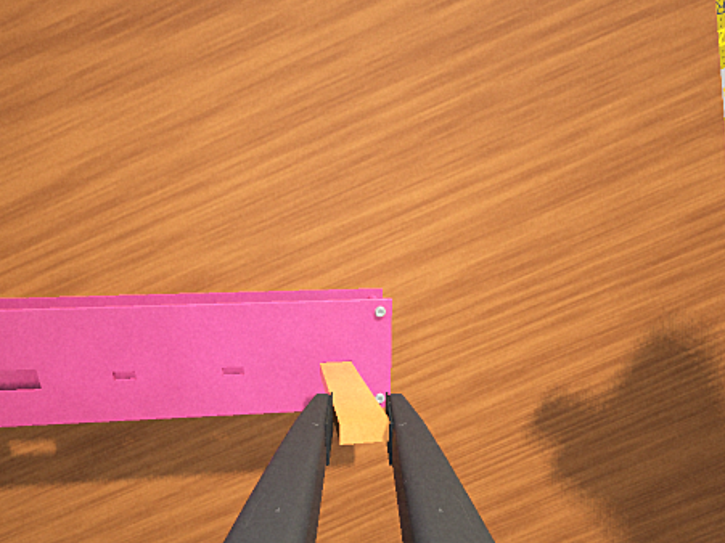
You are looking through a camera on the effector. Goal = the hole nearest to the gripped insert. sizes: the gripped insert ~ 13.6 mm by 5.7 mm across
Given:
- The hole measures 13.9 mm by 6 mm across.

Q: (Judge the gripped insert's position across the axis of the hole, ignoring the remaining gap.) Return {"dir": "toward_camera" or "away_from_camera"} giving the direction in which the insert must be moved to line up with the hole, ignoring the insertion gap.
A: {"dir": "away_from_camera"}

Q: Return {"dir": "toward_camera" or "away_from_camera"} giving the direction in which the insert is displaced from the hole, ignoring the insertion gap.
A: {"dir": "toward_camera"}

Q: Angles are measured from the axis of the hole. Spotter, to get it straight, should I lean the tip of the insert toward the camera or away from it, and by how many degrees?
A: Toward the camera, 6°

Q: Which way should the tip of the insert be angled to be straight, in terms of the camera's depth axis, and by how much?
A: Toward the camera, 6°

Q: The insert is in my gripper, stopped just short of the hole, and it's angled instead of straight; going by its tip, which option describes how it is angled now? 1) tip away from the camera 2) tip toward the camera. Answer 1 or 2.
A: 1

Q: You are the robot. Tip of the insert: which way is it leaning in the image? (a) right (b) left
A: b
